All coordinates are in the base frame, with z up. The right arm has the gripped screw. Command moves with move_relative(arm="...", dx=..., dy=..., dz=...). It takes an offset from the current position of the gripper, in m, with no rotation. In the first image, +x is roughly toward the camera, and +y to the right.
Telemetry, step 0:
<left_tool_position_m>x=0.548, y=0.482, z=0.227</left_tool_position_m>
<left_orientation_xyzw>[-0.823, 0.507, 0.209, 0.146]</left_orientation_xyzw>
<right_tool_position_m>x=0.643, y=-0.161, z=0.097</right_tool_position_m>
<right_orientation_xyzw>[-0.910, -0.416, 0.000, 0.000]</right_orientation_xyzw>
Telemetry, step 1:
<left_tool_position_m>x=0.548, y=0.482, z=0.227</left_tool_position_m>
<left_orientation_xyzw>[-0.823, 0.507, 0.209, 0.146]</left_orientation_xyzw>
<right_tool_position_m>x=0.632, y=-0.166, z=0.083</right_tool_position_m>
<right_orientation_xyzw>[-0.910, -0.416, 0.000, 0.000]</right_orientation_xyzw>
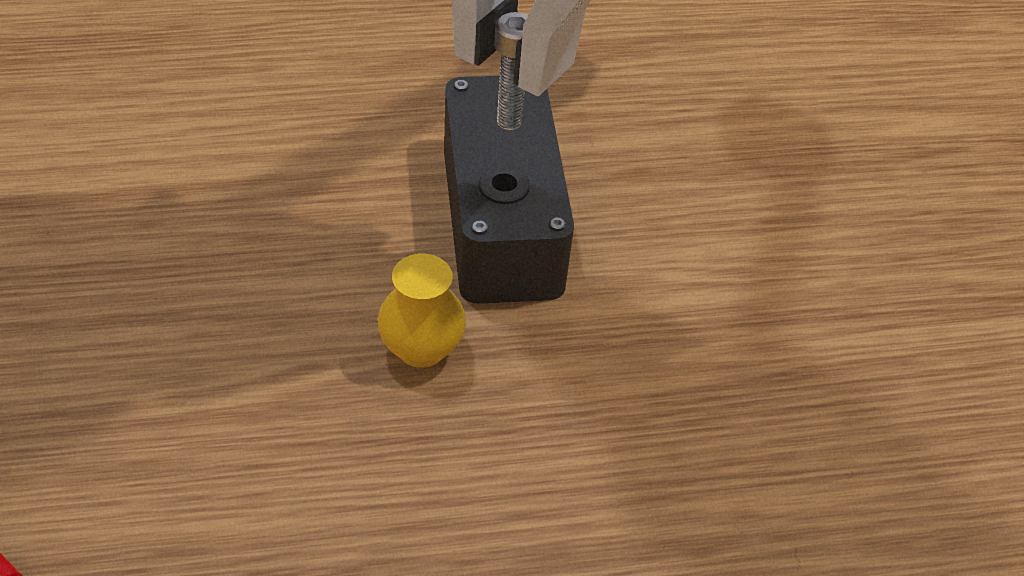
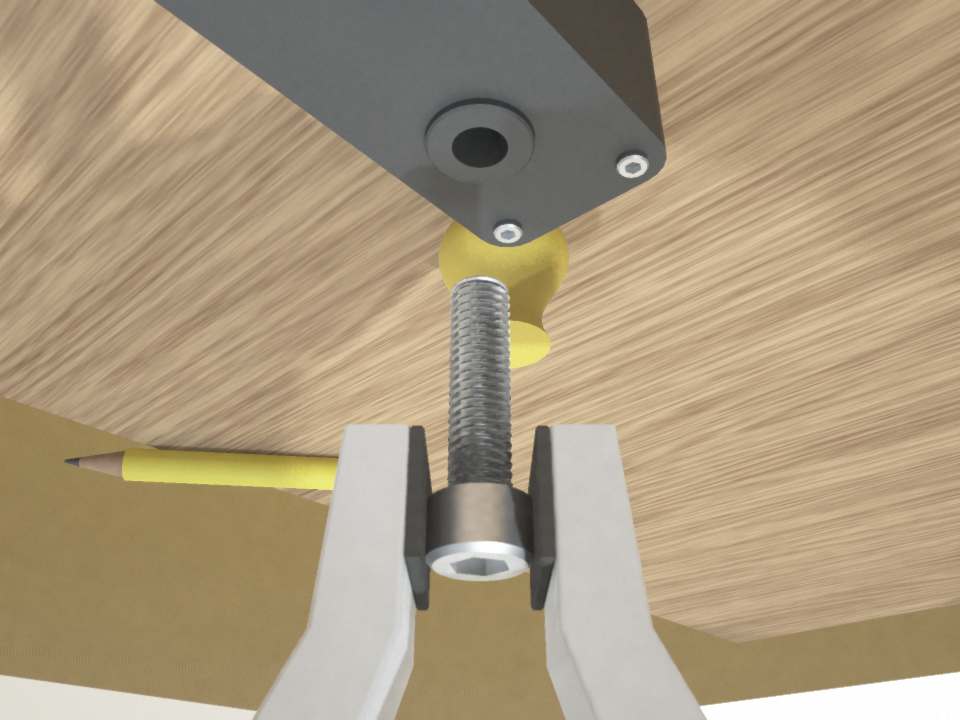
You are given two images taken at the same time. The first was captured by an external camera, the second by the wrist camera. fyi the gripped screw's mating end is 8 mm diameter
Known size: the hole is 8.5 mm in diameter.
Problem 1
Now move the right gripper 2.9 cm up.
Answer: move_relative(arm="right", dx=0.000, dy=0.000, dz=0.029)

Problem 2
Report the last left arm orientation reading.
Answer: [-0.823, 0.507, 0.209, 0.146]
